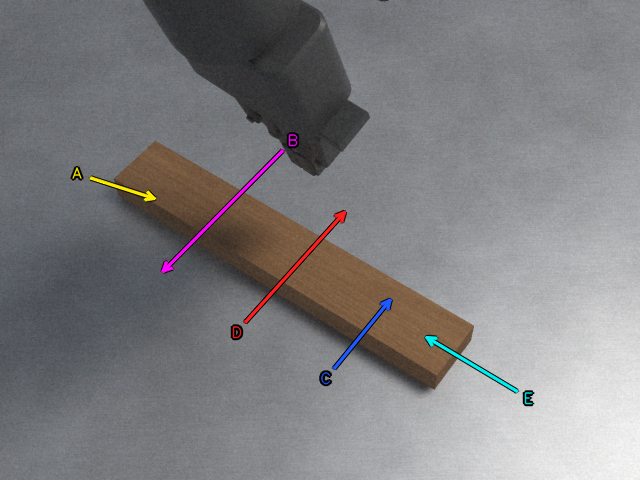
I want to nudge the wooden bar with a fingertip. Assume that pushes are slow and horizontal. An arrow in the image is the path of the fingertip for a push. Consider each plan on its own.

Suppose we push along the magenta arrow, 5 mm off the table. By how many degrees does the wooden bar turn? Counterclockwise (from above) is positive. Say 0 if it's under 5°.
36

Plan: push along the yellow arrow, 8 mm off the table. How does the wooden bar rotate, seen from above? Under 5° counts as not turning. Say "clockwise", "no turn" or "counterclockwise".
no turn

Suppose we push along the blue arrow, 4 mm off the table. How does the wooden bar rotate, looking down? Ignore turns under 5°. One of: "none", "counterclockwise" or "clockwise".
counterclockwise

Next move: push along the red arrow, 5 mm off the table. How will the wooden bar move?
It slides, and turns counterclockwise by about 30° (seen from above).
